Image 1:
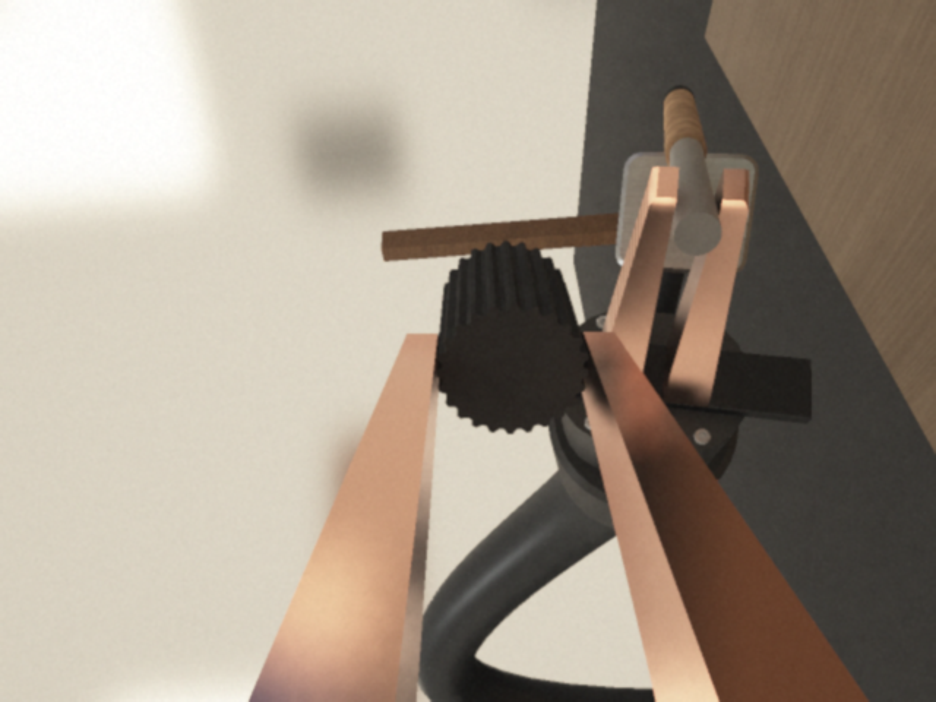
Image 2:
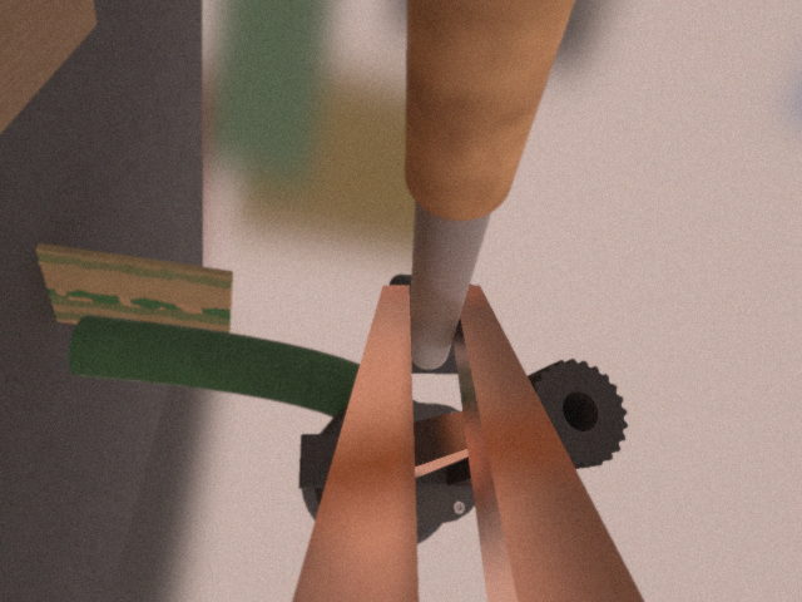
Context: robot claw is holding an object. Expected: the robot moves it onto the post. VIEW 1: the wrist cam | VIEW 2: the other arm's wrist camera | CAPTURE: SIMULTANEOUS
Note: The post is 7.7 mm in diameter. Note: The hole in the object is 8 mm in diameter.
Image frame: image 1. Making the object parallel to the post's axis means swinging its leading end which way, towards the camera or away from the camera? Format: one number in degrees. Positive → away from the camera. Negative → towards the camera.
-2.0
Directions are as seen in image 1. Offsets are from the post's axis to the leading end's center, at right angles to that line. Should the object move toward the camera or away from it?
toward
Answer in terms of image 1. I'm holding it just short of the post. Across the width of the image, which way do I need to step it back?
To the right.
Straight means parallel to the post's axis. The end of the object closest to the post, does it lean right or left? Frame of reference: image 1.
It leans left.
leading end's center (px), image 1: [504, 299]
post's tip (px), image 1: [697, 234]
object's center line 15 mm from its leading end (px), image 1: [509, 342]
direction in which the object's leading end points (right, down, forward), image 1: [0.01, -0.51, 0.86]
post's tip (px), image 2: [428, 349]
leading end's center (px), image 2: [580, 411]
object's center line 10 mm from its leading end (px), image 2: [555, 418]
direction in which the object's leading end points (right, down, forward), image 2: [0.25, -0.35, -0.90]
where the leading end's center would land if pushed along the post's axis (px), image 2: [600, 400]
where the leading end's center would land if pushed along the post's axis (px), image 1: [516, 273]
